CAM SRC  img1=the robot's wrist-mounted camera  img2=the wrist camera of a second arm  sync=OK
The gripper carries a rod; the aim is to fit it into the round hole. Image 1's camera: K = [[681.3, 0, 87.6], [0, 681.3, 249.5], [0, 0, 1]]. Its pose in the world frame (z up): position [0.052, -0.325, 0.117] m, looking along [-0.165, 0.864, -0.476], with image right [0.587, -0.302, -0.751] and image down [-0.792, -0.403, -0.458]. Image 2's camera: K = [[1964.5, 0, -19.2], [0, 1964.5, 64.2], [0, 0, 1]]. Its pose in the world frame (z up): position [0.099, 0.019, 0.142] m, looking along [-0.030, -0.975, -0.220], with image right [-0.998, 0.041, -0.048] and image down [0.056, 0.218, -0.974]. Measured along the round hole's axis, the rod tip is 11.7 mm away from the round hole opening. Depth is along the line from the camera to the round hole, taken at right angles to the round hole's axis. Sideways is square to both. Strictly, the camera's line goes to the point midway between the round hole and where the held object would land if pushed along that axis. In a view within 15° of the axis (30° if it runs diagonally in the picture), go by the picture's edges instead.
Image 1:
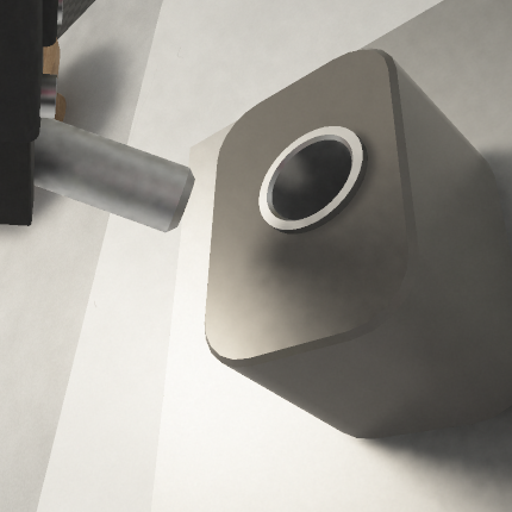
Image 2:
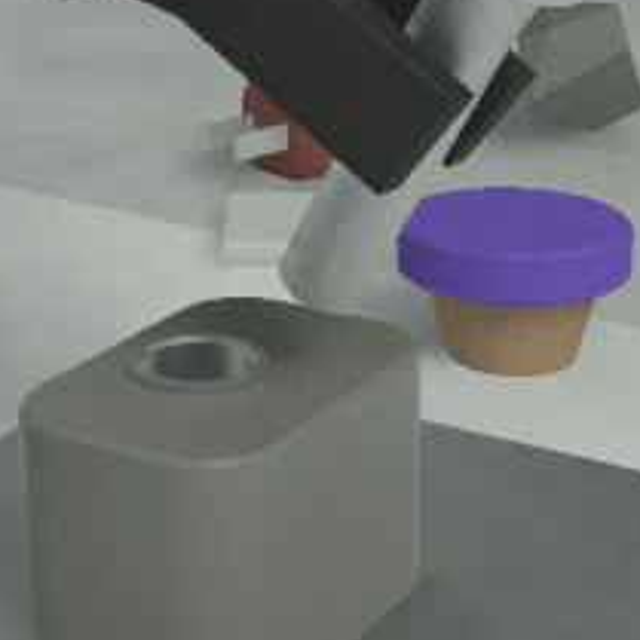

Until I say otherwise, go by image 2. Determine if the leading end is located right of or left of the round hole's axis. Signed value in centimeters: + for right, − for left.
1.61
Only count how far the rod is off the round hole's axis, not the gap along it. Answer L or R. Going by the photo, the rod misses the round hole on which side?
R
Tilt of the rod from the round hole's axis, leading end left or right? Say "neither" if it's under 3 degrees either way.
left
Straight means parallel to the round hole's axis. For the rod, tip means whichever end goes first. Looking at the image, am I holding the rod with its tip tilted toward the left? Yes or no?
Yes
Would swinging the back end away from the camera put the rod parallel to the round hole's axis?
yes
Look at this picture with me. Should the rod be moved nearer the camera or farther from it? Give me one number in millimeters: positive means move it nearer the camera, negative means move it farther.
-3.8 mm
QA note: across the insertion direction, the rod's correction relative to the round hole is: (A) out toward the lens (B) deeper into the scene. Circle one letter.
B
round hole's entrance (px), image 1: x=307, y=177
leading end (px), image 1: x=185, y=203
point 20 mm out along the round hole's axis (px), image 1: x=228, y=109
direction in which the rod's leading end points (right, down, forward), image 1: [0.94, 0.34, -0.05]
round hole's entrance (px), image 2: x=196, y=358
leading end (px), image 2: x=315, y=286
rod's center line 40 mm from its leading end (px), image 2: x=439, y=67
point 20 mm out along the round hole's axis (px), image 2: x=192, y=219
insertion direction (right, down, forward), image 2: [0.05, 0.97, 0.22]
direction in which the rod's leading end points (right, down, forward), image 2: [-0.27, 0.73, 0.63]
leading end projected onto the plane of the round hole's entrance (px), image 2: x=316, y=369
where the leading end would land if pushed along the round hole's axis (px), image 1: x=230, y=235
